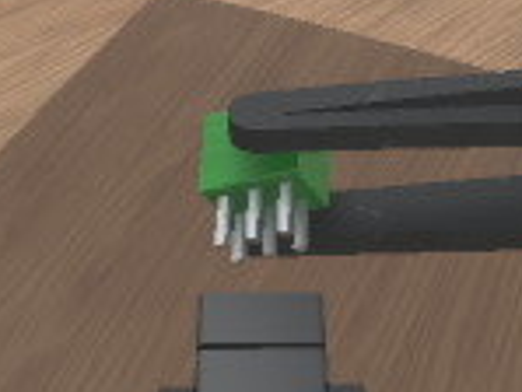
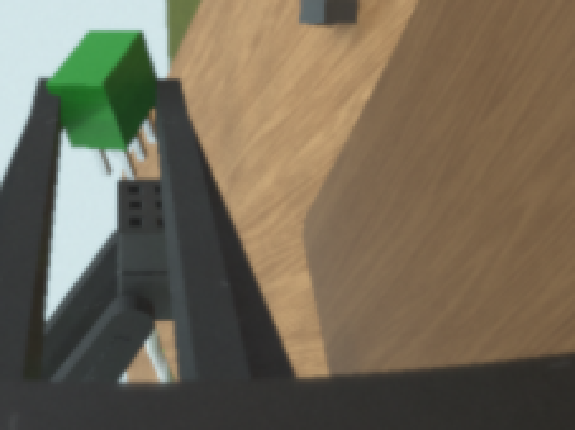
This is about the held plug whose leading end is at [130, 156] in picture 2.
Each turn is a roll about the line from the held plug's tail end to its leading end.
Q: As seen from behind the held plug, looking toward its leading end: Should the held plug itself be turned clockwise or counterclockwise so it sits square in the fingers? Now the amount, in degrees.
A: Counterclockwise, 26°
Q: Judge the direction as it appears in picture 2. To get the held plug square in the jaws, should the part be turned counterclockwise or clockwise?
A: Counterclockwise
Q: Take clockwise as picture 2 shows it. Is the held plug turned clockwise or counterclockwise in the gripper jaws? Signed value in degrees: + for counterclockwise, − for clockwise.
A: -26
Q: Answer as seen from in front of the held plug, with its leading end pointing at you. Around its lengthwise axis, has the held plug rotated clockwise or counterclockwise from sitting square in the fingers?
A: Counterclockwise
